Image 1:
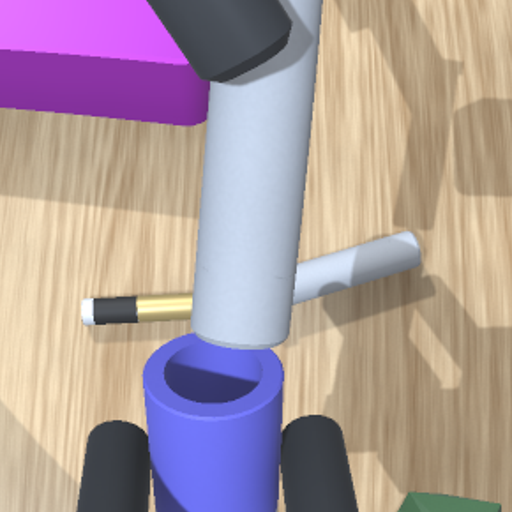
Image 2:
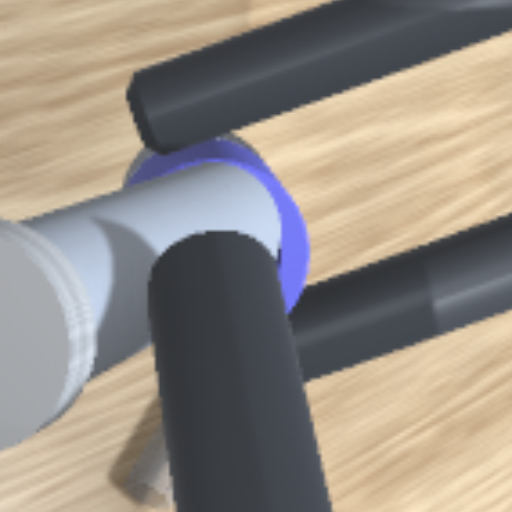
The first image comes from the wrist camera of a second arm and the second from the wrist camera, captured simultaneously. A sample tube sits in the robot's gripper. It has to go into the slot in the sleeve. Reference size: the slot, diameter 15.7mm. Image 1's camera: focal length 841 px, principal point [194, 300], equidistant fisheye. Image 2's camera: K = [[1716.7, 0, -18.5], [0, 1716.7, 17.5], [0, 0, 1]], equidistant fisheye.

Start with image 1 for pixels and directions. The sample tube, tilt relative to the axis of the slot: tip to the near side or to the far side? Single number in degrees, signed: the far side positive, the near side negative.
-19.4

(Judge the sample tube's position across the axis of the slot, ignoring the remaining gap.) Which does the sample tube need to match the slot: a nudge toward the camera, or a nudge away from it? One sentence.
It needs a nudge away from the camera.

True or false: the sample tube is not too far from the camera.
True

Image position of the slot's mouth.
[213, 371]

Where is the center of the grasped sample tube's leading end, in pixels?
[239, 335]

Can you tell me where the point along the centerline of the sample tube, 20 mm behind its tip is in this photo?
[251, 203]

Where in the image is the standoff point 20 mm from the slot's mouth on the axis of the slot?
[210, 263]

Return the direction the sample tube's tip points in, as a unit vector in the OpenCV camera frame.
[-0.08, 0.96, 0.26]

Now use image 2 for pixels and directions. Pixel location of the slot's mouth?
[213, 255]

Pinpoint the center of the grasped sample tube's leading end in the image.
[218, 228]

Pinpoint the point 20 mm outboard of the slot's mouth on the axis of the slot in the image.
[222, 285]

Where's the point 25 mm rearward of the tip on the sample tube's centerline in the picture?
[141, 262]

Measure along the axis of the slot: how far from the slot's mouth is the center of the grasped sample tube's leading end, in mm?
8 mm

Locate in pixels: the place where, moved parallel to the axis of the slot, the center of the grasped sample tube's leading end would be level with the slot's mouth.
[215, 218]

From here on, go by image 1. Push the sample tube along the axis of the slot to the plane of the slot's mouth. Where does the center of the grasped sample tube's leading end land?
[239, 376]
